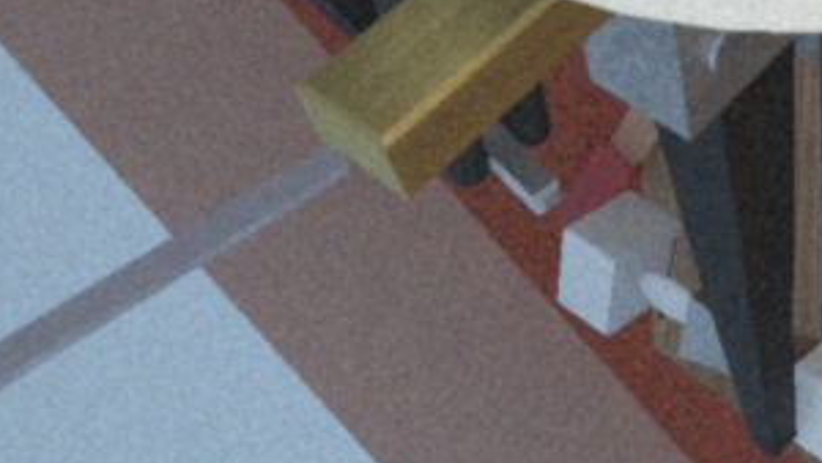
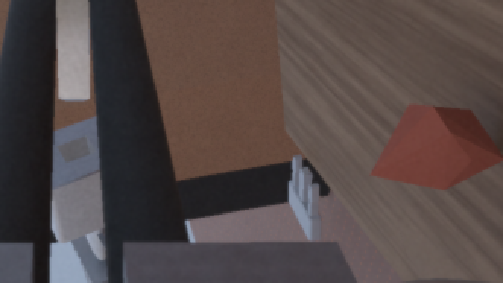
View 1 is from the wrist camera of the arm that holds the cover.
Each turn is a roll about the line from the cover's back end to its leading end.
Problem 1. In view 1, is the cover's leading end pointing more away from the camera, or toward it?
away
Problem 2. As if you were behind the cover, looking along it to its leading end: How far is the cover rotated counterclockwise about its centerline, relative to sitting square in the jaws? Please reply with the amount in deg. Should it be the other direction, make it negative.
-20.5
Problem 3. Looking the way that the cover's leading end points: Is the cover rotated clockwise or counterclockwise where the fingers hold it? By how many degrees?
clockwise, 20.5°
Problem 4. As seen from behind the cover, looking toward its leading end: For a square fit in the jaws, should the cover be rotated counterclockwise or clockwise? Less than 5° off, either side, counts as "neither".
counterclockwise
